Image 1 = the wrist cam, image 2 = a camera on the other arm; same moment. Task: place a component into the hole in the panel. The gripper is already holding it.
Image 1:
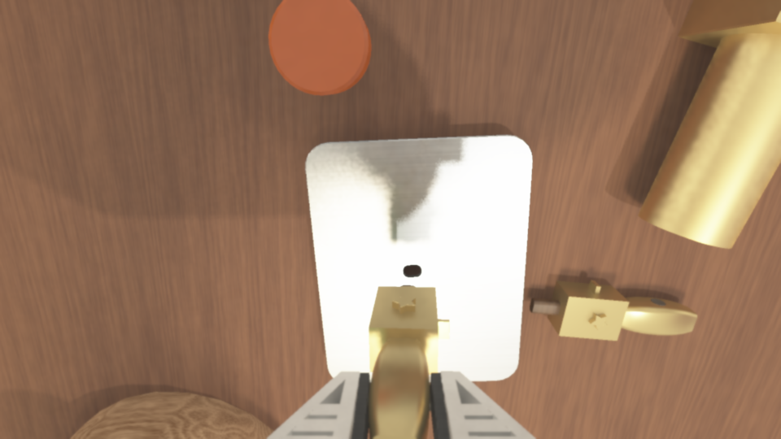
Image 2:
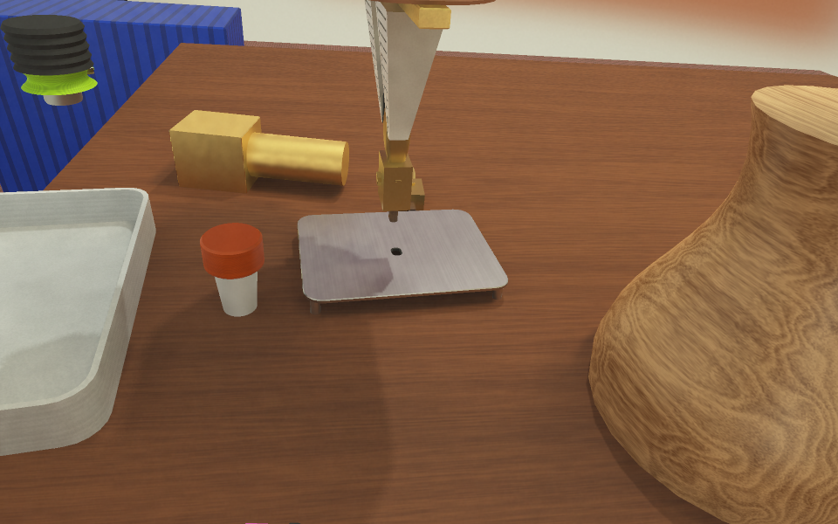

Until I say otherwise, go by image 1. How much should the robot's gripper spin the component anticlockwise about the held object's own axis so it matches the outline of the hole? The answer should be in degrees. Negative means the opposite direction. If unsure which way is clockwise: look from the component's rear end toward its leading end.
2
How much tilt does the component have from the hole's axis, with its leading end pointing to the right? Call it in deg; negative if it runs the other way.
3
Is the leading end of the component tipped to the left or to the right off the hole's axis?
Right
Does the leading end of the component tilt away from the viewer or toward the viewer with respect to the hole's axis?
Away
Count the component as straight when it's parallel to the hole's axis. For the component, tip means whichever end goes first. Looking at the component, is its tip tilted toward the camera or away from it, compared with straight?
away
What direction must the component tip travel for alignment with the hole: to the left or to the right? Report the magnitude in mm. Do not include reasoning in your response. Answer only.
2.0 mm right
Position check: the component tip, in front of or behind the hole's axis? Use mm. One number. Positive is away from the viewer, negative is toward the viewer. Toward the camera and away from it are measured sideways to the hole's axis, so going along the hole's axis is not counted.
-3.5
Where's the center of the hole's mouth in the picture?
(412, 271)
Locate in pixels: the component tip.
(407, 290)
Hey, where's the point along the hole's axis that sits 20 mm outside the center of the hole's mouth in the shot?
(414, 296)
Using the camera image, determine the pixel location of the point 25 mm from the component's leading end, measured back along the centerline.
(404, 330)
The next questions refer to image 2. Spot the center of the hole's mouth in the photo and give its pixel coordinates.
(396, 251)
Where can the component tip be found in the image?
(393, 219)
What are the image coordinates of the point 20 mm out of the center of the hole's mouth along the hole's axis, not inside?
(398, 219)
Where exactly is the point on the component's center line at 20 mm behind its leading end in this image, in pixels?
(394, 185)
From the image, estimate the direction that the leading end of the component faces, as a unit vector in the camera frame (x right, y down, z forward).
[-0.06, 0.79, 0.61]
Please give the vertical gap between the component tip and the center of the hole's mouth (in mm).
21.8
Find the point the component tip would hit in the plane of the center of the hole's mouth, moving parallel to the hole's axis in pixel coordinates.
(390, 254)
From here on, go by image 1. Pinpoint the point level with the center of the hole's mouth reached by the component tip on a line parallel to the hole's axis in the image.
(406, 263)
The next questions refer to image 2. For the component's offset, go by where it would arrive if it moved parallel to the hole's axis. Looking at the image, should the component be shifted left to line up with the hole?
No
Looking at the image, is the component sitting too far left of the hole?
Yes
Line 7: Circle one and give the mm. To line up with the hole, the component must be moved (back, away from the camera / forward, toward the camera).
Back, away from the camera, 2.9 mm
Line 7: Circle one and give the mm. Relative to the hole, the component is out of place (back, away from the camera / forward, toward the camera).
Forward, toward the camera, 2.9 mm
